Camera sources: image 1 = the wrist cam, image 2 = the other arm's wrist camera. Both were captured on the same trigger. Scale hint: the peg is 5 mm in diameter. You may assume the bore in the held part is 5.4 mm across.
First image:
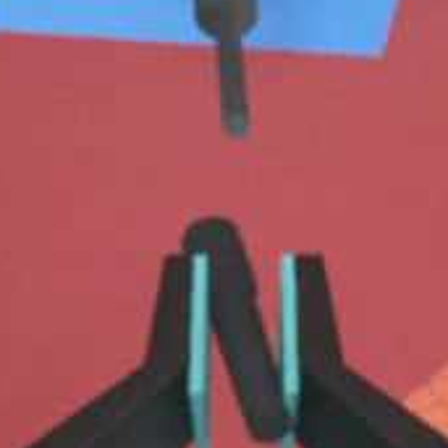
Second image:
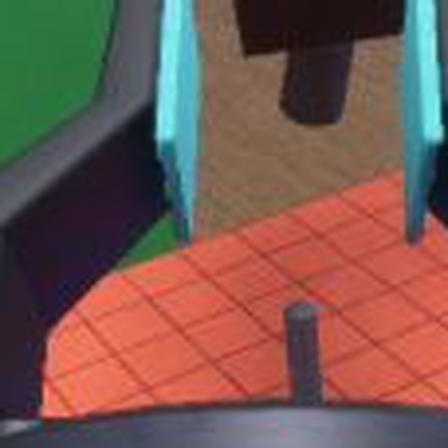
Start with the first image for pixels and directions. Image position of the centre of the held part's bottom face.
(210, 239)
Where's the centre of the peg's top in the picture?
(236, 129)
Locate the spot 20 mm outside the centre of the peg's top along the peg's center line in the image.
(243, 210)
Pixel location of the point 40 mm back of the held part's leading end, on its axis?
(269, 423)
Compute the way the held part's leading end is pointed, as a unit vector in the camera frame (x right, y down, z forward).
[-0.20, -0.68, 0.71]
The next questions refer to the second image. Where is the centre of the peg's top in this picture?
(299, 305)
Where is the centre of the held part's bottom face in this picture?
(310, 110)
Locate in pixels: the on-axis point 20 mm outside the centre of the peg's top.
(289, 188)
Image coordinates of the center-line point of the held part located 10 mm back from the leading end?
(320, 51)
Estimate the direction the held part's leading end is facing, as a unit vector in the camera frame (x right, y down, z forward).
[-0.12, 0.84, 0.54]
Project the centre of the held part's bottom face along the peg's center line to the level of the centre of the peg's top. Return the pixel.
(323, 283)
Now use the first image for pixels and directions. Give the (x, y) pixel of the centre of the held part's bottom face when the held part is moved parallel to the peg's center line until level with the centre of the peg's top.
(202, 114)
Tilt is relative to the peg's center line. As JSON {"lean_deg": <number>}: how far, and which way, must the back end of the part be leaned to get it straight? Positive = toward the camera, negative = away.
{"lean_deg": -11}
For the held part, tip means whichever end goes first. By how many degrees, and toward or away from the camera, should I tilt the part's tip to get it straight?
11 degrees, toward the camera.
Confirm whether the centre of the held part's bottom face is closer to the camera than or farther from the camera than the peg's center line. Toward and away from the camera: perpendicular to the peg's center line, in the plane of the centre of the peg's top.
closer
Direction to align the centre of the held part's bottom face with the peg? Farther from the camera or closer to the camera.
farther
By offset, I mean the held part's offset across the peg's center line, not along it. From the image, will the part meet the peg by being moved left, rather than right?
No
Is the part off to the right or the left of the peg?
It's off to the left.
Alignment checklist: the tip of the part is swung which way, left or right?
left
